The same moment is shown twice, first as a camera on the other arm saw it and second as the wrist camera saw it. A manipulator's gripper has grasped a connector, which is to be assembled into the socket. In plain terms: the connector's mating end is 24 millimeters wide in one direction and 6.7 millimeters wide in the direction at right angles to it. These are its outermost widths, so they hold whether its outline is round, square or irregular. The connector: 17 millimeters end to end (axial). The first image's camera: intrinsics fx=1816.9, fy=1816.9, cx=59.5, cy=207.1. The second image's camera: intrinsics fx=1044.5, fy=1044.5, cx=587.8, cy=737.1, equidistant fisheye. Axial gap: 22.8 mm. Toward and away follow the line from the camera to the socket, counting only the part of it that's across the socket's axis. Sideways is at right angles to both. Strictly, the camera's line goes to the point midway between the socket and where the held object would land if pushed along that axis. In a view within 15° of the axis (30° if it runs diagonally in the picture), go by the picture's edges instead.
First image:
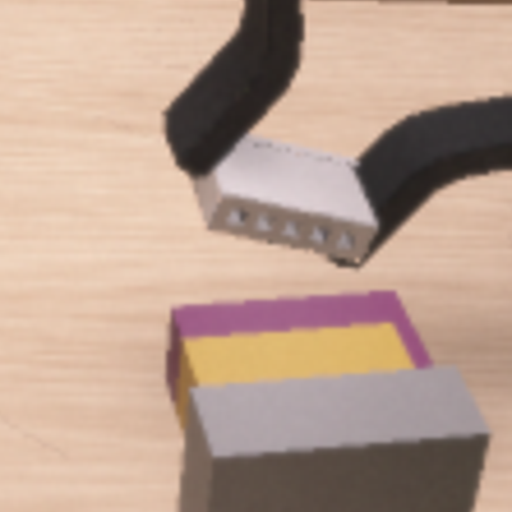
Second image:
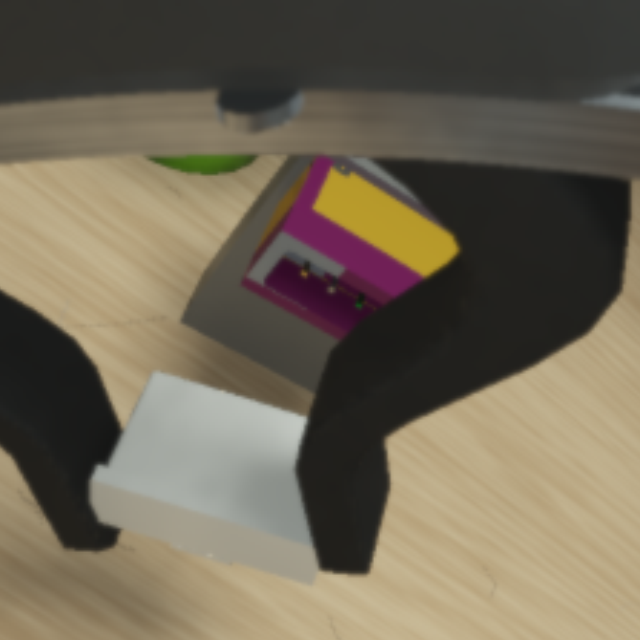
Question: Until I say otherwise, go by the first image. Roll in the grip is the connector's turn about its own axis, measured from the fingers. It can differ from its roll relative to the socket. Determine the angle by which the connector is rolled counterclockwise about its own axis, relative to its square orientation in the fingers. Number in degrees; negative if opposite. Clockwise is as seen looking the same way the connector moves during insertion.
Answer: -20
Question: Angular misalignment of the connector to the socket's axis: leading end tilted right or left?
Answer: Left
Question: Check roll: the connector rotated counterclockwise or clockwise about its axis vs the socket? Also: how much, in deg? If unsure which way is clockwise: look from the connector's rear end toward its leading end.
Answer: Counterclockwise, 17 degrees
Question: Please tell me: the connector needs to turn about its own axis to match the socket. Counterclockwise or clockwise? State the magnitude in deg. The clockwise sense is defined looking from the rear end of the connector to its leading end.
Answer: Clockwise, 17 degrees
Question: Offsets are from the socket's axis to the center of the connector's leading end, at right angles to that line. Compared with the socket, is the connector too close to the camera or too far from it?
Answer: Too far
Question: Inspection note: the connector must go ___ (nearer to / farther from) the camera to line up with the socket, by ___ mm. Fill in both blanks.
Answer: Nearer to, 3.8 mm
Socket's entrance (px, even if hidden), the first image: [279, 334]
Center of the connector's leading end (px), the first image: [293, 229]
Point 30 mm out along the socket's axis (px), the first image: [223, 200]
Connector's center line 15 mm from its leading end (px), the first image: [269, 166]
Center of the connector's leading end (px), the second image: [248, 417]
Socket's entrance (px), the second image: [355, 313]
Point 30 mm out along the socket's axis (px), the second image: [296, 497]
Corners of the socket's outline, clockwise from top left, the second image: [287, 249], [450, 345], [418, 373], [260, 283]
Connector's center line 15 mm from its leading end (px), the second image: [208, 521]
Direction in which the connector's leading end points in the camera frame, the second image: [0.10, -0.89, 0.45]
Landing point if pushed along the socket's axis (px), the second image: [300, 284]
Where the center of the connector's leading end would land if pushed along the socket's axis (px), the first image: [341, 332]
